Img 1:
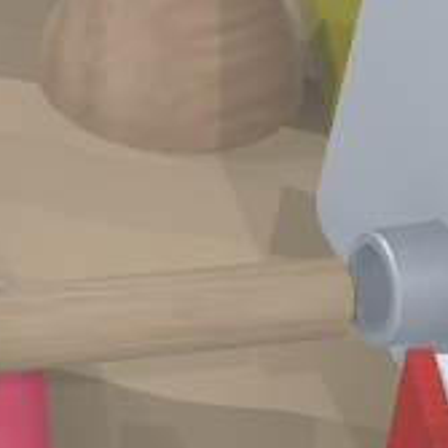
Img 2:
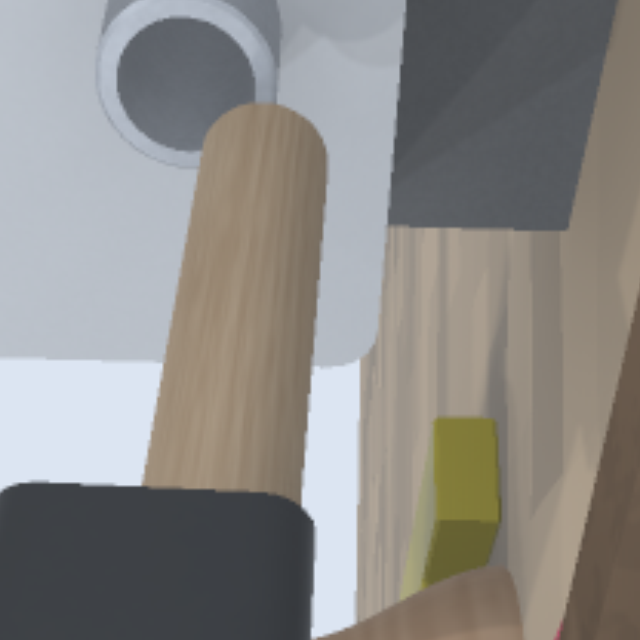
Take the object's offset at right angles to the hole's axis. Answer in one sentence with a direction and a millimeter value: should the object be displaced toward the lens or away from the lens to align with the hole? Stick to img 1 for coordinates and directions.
It should be displaced 8.4 mm toward the lens.

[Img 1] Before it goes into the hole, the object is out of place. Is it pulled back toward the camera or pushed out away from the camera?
Pushed out

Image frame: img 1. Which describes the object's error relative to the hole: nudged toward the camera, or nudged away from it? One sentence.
It's nudged away from the camera.

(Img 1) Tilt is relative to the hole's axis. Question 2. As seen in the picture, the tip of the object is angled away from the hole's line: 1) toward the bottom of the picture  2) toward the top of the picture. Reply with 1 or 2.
1

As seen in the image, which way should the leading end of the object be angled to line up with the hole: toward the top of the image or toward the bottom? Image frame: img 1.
top
